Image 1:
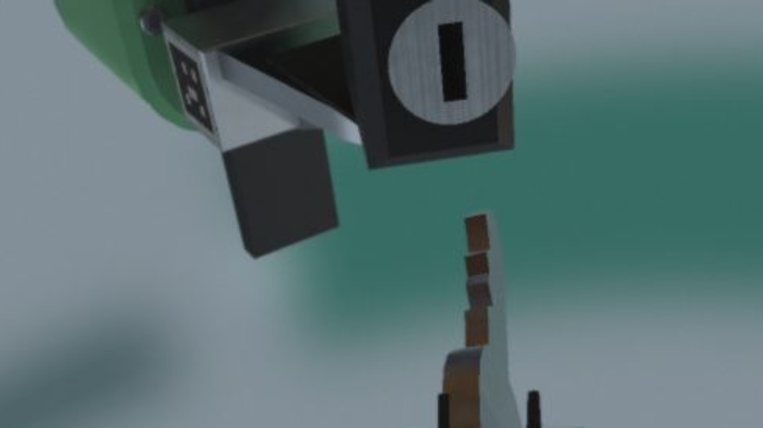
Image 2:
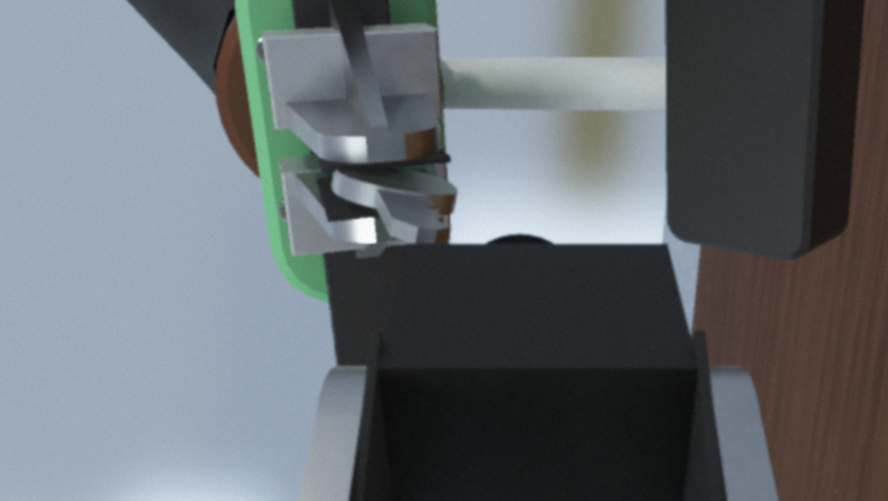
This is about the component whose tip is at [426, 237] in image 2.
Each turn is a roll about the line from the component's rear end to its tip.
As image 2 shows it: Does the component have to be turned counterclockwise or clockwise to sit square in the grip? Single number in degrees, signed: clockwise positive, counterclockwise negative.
-14

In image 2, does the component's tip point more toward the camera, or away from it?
toward

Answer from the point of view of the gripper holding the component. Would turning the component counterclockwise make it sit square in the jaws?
no

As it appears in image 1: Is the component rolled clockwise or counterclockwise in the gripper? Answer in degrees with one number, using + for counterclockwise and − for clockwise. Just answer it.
14

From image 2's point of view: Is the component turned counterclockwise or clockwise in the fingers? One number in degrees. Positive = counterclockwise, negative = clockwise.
-14

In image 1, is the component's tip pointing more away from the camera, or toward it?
away
